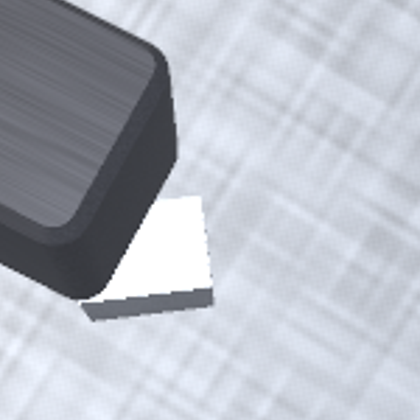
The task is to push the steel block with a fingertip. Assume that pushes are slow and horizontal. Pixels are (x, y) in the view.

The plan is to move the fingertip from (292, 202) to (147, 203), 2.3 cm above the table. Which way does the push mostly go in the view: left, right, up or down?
left

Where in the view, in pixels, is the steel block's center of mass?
(143, 261)

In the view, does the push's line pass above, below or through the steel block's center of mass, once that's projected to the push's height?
Above it

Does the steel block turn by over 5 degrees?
Yes.
